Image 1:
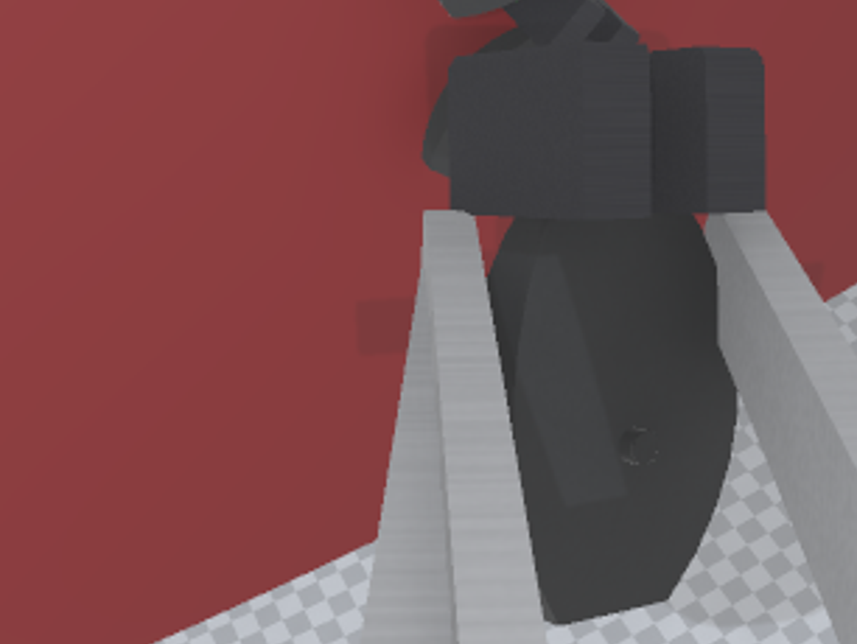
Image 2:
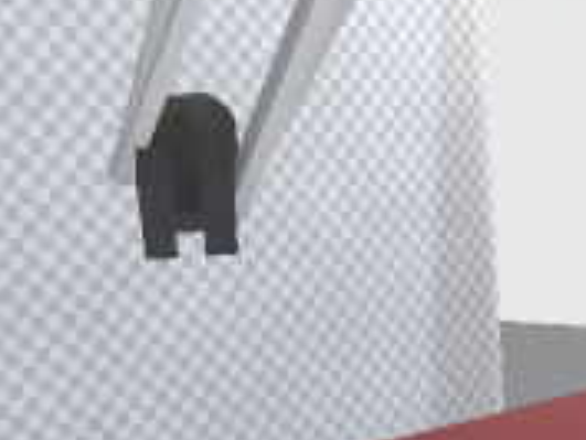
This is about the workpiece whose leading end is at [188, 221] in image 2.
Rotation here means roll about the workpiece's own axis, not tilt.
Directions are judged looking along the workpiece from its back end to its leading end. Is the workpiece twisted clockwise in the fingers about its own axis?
Yes
